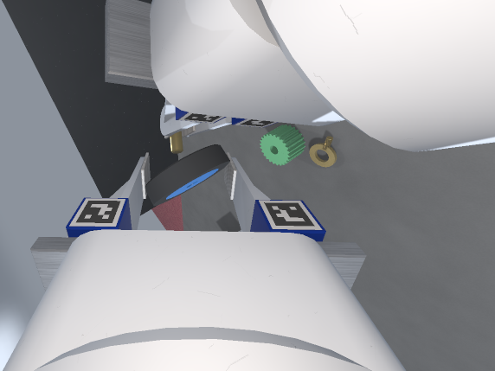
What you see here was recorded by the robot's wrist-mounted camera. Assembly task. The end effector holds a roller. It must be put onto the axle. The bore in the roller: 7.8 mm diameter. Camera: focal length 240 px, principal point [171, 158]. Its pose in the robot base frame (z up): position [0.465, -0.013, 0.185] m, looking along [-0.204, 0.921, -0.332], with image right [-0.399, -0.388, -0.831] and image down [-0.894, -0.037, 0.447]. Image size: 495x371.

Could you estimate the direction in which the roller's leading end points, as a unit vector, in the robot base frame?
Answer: [0.90, 0.42, -0.05]

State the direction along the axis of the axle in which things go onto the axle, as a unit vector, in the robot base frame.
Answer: [0.85, 0.28, -0.44]

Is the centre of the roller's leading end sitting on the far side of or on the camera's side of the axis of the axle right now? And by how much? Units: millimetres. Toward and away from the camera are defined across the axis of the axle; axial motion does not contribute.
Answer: Unclear from this view: somewhere between 9 mm to the camera's side and 2 mm to the far side. I'd look again from closer, or from another side.

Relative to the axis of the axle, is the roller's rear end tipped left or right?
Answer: Right

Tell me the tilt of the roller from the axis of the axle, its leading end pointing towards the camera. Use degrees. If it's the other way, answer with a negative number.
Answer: 0

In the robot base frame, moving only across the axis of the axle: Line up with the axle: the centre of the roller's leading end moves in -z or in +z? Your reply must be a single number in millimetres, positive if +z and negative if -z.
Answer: 1
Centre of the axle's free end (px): [177, 152]
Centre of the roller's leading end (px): [182, 167]
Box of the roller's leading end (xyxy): [144, 143, 220, 189]
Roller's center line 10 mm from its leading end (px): [191, 182]
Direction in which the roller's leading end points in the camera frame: [-0.48, -0.85, 0.22]
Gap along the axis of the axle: 10 mm
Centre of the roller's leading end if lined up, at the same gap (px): [178, 168]
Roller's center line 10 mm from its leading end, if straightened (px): [184, 184]
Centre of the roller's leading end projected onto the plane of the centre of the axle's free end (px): [181, 150]
